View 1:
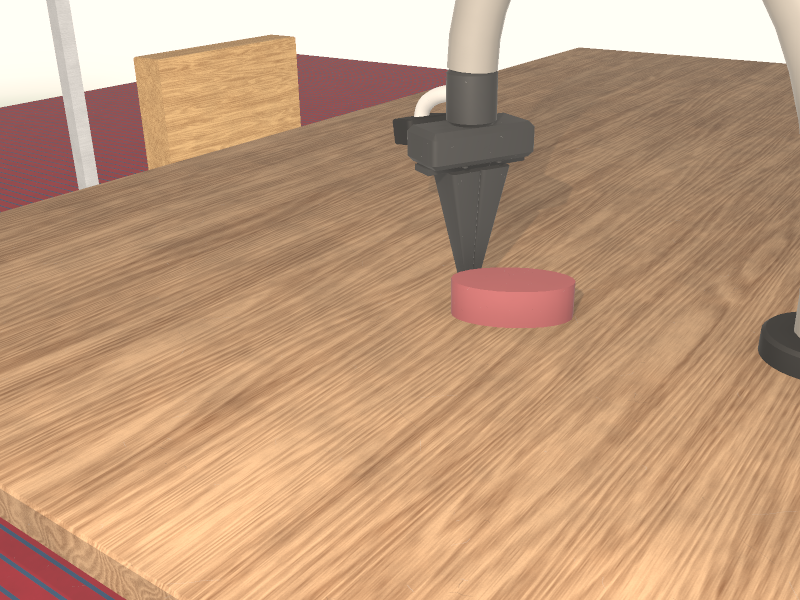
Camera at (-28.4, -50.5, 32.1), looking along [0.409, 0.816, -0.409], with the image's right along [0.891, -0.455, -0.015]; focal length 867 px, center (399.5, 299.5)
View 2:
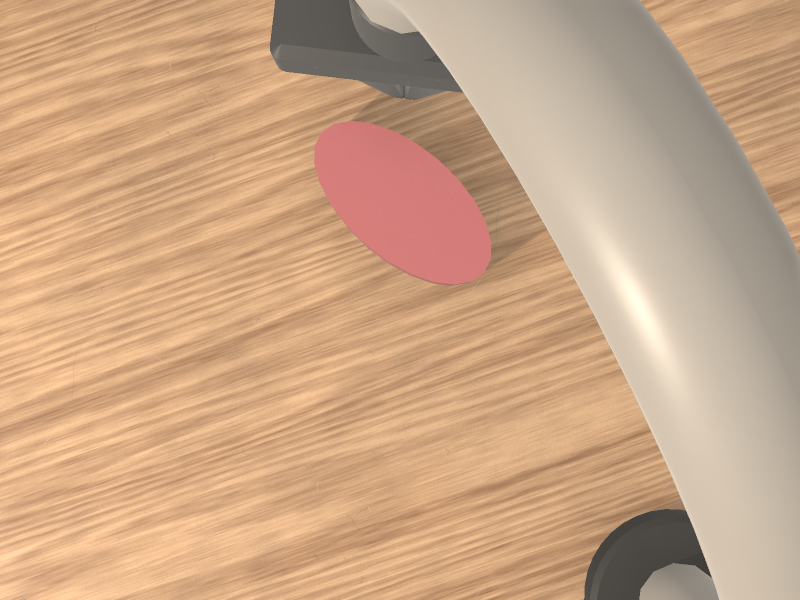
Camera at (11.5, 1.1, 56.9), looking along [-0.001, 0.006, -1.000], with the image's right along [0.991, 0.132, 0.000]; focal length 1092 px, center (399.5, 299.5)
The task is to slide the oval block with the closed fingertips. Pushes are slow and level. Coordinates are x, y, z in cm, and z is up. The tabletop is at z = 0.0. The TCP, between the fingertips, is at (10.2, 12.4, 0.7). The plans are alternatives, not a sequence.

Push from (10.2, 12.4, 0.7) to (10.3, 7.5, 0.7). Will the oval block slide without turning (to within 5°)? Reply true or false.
false

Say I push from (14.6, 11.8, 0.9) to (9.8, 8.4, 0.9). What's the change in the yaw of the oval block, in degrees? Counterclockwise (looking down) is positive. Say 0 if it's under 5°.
27

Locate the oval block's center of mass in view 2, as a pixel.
(402, 205)

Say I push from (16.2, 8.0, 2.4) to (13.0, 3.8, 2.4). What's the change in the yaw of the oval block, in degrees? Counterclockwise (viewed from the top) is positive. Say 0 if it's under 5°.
-35

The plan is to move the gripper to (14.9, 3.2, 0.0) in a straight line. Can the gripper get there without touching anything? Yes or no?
No

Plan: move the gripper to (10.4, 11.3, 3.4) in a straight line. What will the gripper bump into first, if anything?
Nothing

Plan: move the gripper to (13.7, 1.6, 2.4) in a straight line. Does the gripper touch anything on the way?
Yes
